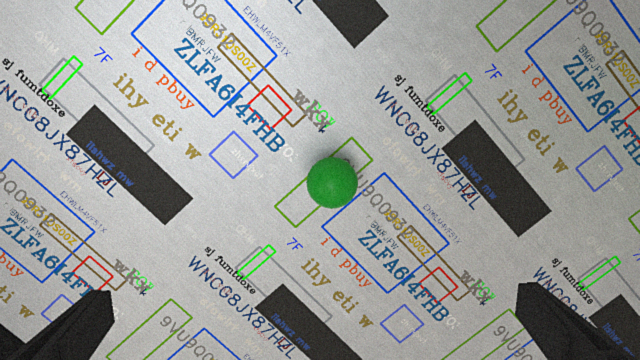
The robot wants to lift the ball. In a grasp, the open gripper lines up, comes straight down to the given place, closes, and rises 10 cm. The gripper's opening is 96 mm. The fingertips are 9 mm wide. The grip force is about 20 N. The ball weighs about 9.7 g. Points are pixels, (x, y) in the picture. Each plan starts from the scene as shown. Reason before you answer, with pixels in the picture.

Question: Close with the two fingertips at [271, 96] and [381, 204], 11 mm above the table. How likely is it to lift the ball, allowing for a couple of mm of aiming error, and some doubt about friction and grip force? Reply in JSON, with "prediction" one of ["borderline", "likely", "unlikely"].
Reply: Way in: clear.
The fingers overlap it by 19 mm from their tips.
They only catch its edge, so the first finger pushes it aside.
Answer: {"prediction": "unlikely"}

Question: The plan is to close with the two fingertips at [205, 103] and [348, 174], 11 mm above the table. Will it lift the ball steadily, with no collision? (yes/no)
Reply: Way in: a finger hits the ball at [347, 188].
Answer: no

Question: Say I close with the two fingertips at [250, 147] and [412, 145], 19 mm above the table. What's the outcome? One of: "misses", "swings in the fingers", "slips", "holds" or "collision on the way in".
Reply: Way in: clear.
Between the pads: nothing. They close 4 mm to the side of it.
Answer: misses

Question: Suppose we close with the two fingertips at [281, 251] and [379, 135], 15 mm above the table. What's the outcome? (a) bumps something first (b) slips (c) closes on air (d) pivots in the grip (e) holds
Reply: Way in: clear.
The fingers overlap it by 17 mm from their tips.
Width at the pads: 31 mm
Once gripped, the pads press on it head-on.
Weight: about 9.7 g
Center of mass: [332, 182], 4 mm horizontally from the middle of where it's gripped
The pads can hold that.
Answer: e

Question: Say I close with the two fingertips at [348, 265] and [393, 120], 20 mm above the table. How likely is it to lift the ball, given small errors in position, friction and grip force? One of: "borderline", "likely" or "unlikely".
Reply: Way in: clear.
Between the pads: nothing. They close 5 mm to the side of it.
Answer: unlikely
